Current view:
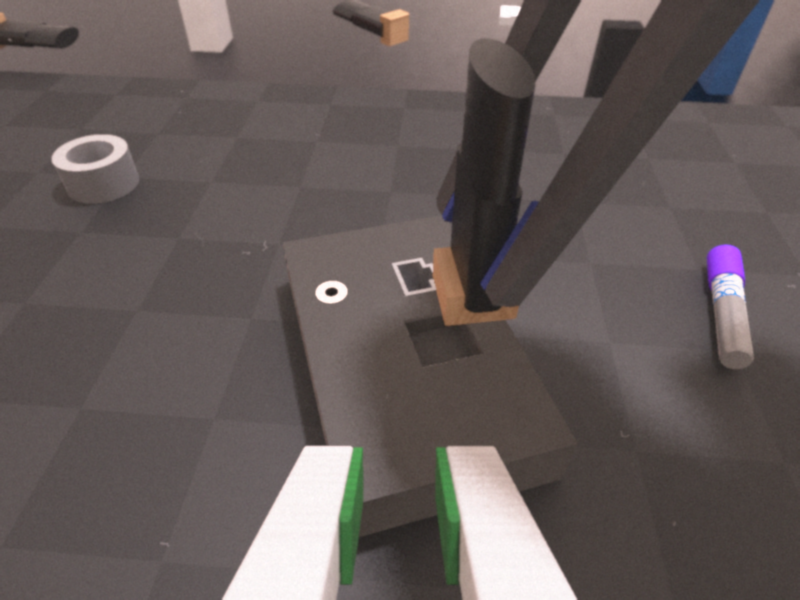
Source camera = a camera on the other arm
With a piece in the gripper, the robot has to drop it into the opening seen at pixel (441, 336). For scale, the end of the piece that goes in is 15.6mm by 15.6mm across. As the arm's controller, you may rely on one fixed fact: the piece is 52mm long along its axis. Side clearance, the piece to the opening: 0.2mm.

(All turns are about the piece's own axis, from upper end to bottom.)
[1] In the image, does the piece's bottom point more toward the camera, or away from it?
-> away
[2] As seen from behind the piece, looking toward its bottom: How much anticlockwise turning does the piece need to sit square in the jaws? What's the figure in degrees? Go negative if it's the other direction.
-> 9
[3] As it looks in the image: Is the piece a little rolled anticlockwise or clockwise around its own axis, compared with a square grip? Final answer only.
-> clockwise
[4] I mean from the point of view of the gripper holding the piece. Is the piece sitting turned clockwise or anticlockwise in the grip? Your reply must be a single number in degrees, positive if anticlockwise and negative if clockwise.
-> -9
